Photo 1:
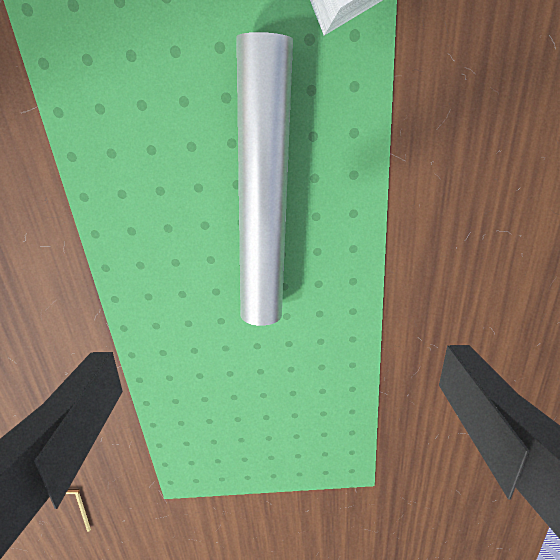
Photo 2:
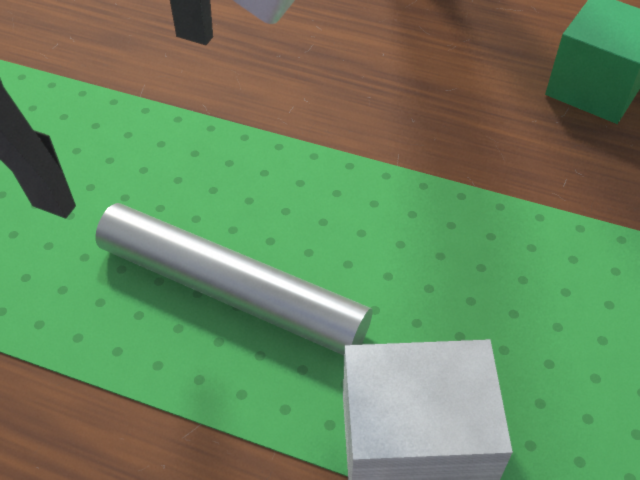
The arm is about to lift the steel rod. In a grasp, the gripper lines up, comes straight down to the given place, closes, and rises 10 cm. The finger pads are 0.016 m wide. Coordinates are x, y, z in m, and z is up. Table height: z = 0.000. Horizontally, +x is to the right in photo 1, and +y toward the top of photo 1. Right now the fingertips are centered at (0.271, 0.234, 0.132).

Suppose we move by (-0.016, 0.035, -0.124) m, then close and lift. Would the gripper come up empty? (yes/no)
no

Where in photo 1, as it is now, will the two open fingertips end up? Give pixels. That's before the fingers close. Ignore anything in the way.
(163, 193) and (340, 190)

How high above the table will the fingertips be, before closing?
0.009 m

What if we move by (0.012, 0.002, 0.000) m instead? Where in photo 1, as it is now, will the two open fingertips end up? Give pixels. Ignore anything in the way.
(152, 366) and (478, 360)
